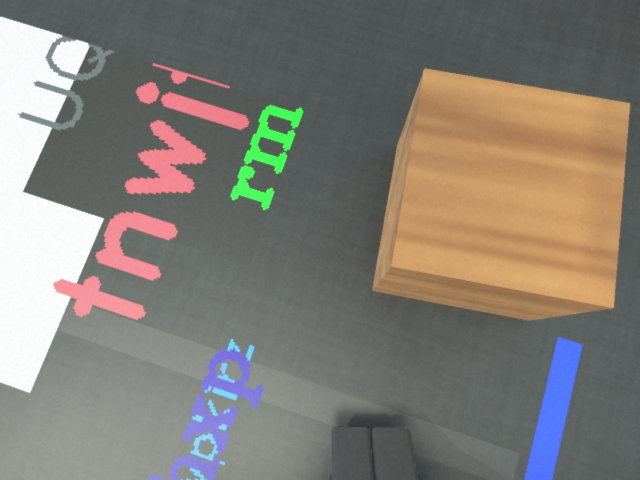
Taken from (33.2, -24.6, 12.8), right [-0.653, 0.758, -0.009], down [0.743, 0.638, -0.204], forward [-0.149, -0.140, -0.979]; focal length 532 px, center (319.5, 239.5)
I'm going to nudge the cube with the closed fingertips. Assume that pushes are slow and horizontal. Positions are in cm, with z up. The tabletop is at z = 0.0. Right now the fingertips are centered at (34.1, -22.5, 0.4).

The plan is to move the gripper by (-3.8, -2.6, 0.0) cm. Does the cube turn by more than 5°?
Yes

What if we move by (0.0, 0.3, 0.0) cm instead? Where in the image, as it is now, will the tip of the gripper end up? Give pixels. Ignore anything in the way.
(380, 452)
